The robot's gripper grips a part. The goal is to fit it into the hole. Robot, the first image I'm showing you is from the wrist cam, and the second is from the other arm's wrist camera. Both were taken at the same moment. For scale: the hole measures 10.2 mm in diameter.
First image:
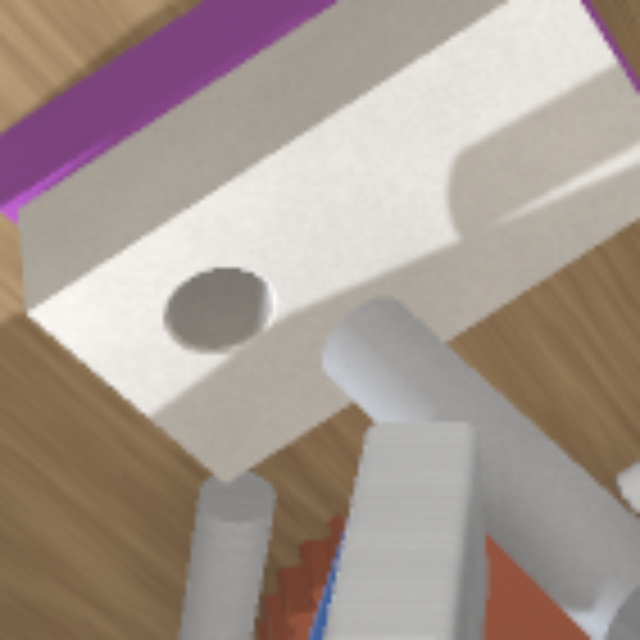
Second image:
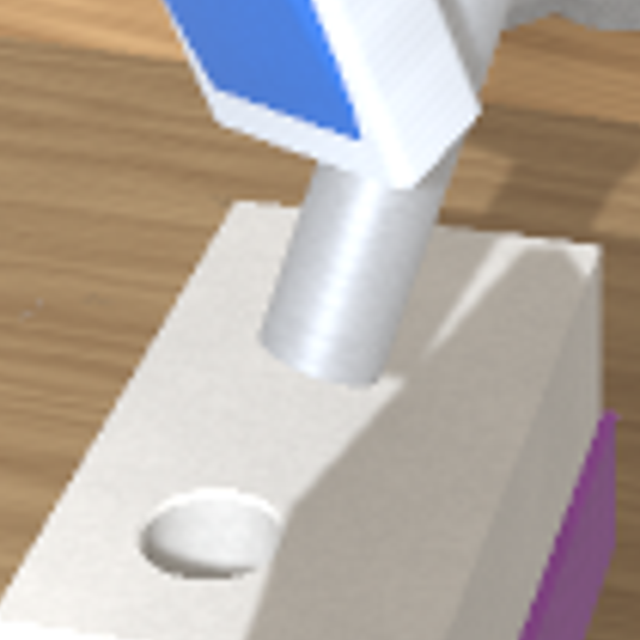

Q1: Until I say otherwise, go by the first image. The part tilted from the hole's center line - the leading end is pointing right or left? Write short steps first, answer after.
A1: Leading end at (364, 339)
30 mm back along its center line: (569, 534)
If it were straight, that would be at (443, 570)
The difference has a component of 135.6 px right
At about 11.93 px/mm, that's 135.6 / 11.93 = 11.4 mm
Its tail end leans asin(11.4 / 30) = 22° that way, so its leading end points left
Answer: left

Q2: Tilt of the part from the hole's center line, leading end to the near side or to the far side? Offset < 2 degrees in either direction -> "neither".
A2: near side
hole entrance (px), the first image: (221, 311)
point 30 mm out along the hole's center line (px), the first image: (273, 532)
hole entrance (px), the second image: (210, 534)
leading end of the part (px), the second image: (320, 356)
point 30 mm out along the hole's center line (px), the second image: (197, 176)
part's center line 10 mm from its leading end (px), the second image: (361, 234)
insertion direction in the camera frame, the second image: [0.02, 0.93, 0.37]
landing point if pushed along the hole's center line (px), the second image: (322, 458)
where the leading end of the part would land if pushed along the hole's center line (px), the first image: (345, 282)
